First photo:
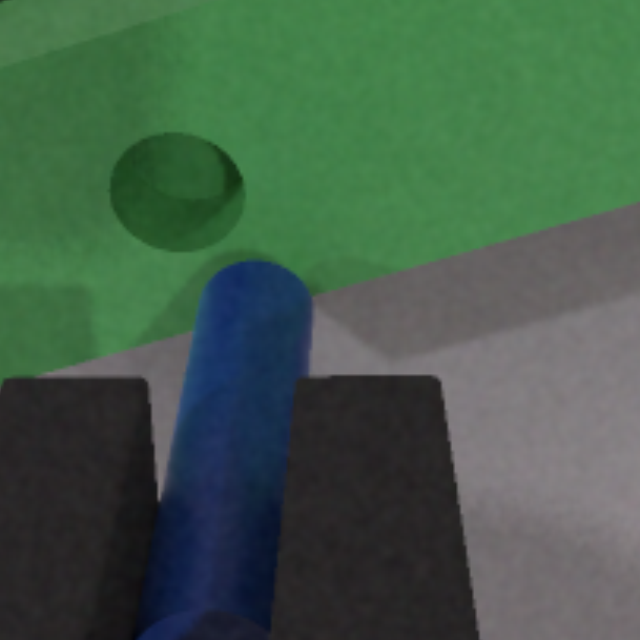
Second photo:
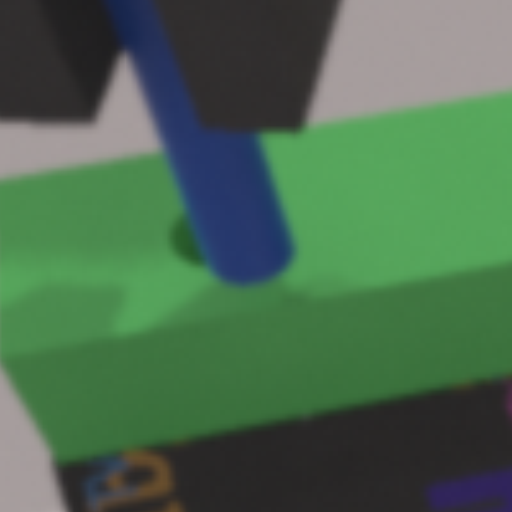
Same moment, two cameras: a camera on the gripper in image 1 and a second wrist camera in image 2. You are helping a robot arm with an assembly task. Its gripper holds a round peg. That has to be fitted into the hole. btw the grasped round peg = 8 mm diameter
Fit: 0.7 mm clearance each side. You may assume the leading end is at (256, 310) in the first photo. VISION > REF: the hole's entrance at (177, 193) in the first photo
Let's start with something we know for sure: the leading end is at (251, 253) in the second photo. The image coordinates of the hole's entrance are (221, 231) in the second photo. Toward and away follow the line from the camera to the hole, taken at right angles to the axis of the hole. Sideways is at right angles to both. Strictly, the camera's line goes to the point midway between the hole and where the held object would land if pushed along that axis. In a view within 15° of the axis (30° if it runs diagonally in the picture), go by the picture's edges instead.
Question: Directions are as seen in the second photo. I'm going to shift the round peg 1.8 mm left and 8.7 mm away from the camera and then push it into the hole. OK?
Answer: Yes. It's already straight, so go ahead.
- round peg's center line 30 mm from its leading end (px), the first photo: (216, 604)
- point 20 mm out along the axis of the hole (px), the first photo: (137, 351)
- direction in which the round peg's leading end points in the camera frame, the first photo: [-0.02, -0.42, 0.91]
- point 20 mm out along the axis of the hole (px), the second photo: (154, 57)
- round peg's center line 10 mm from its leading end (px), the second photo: (220, 167)
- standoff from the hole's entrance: 4.4 mm
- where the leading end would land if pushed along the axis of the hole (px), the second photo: (263, 287)
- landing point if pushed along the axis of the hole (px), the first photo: (261, 278)
